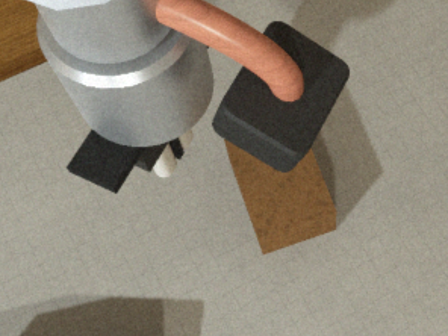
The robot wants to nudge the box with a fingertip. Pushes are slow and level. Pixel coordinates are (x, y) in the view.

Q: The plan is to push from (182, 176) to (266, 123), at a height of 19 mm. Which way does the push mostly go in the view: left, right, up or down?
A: right

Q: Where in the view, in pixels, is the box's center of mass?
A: (280, 185)

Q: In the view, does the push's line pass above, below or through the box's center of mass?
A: Above it

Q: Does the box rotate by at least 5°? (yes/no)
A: yes
